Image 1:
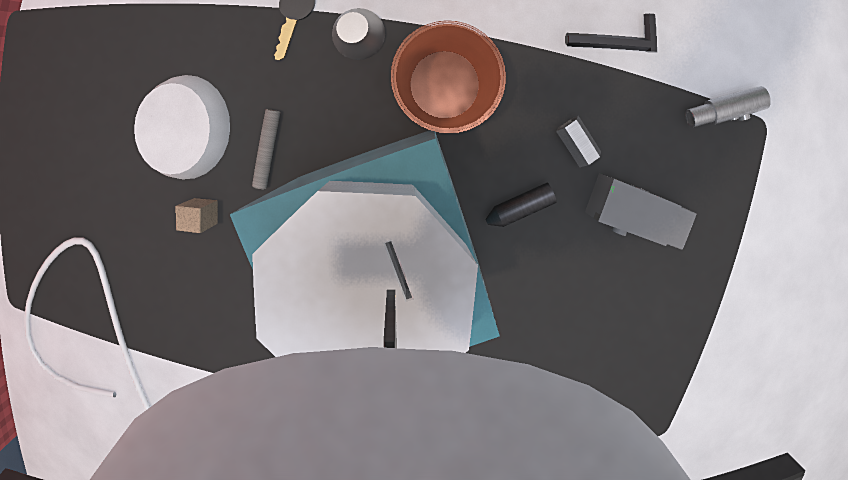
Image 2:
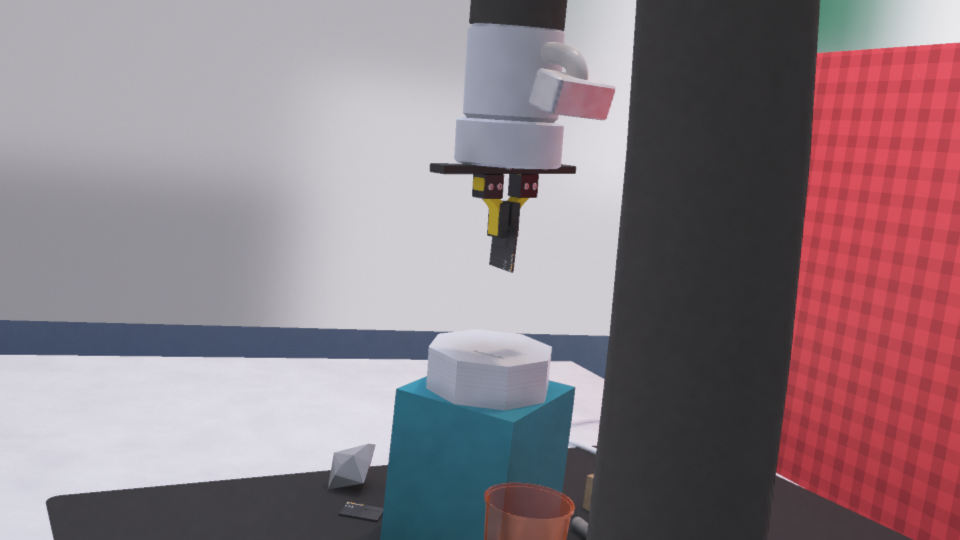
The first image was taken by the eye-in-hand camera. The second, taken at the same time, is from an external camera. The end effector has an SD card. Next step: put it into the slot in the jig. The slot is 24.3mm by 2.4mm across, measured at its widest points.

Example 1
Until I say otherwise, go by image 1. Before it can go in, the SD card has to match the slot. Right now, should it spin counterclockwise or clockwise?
counterclockwise

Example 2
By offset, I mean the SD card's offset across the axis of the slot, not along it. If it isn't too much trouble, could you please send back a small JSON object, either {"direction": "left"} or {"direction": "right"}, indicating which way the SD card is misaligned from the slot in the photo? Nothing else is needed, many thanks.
{"direction": "left"}

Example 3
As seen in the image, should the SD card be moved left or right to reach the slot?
Right

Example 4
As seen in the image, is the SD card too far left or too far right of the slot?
Too far left

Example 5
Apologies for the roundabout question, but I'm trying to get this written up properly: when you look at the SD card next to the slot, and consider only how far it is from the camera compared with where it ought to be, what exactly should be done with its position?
Move it farther from the camera

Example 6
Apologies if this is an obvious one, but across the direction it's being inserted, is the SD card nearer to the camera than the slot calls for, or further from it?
nearer
